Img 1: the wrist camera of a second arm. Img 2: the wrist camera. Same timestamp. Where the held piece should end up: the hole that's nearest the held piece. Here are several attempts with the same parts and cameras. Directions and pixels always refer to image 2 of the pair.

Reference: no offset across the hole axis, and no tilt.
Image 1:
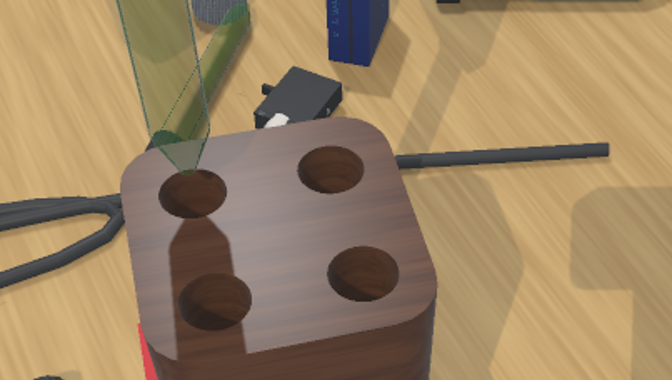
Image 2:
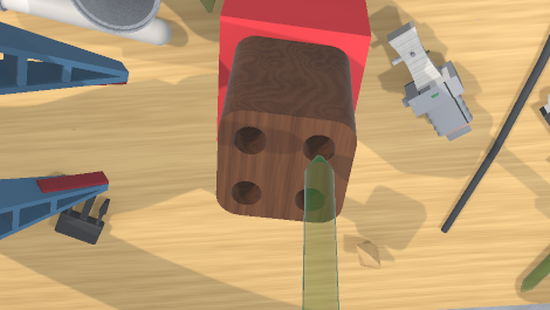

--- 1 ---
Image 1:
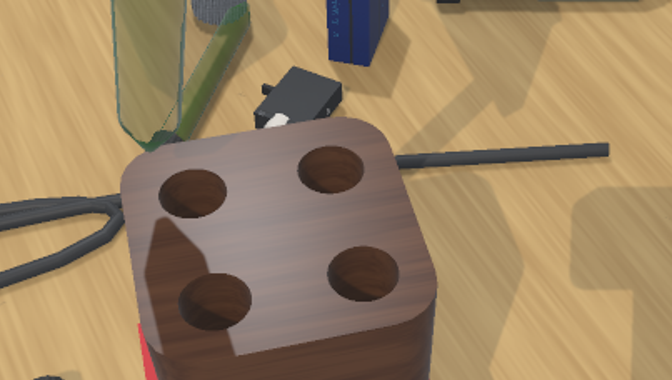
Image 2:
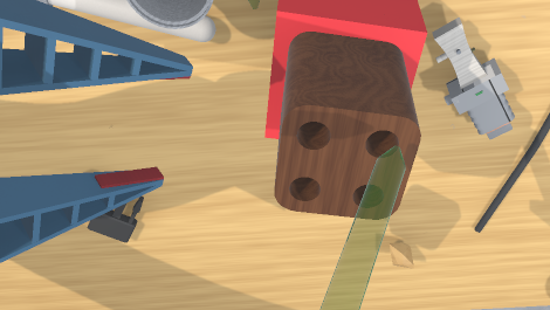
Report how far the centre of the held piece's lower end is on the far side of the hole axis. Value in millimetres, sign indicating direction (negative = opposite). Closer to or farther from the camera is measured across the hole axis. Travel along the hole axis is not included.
-4.1
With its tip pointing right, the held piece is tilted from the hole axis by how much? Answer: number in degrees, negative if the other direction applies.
+19
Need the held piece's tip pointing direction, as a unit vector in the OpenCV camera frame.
[0.31, -0.72, 0.62]
